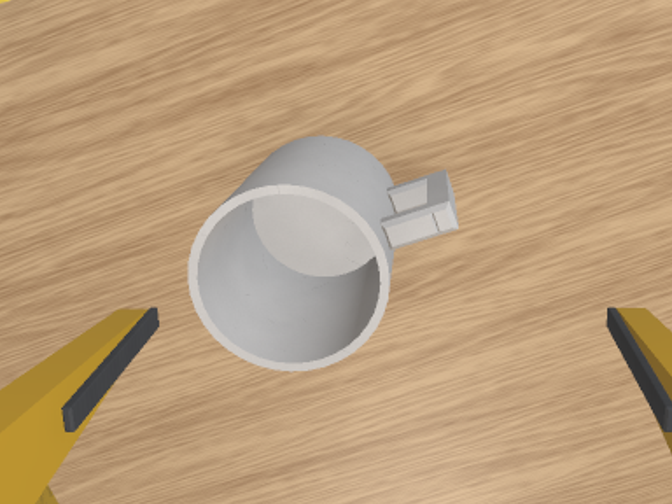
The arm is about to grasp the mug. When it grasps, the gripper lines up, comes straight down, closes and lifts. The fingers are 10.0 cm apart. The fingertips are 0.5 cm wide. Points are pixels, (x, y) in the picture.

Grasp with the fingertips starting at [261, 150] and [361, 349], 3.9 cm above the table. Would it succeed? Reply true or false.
true
